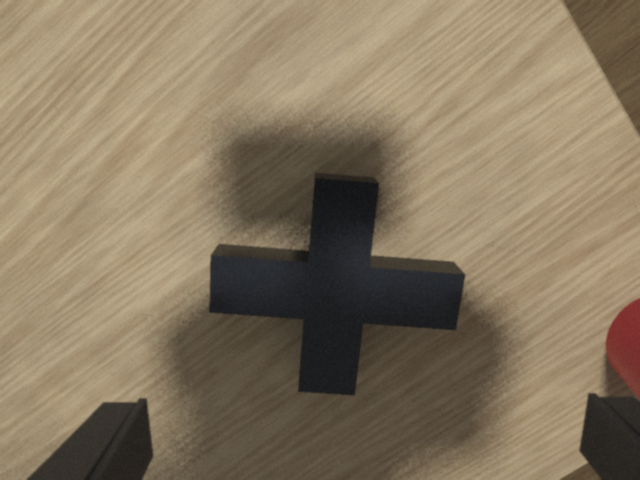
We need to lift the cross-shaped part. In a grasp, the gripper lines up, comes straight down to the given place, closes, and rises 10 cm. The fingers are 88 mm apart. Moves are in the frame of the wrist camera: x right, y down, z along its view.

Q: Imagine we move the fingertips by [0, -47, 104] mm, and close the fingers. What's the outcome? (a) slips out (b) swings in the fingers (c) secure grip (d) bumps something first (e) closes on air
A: e
